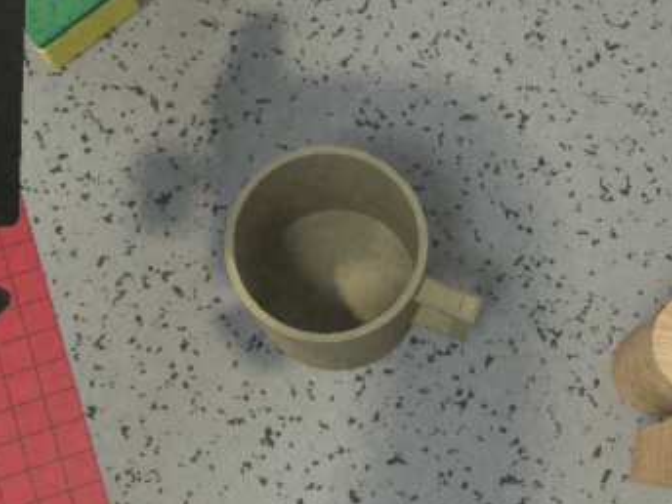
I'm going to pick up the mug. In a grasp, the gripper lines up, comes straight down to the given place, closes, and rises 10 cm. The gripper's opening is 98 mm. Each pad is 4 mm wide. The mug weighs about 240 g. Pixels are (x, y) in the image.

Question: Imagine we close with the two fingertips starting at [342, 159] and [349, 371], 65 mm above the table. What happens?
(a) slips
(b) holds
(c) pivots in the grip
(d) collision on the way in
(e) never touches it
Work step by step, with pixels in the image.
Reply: Way in: clear.
The fingers overlap it by 24 mm from their tips.
Width at the pads: 84 mm
Once gripped, the pads press on it about 10° from head-on.
Weight: about 240 g
Center of mass: [344, 274], 2 mm horizontally from the middle of where it's gripped
The pads can hold that.
Answer: b
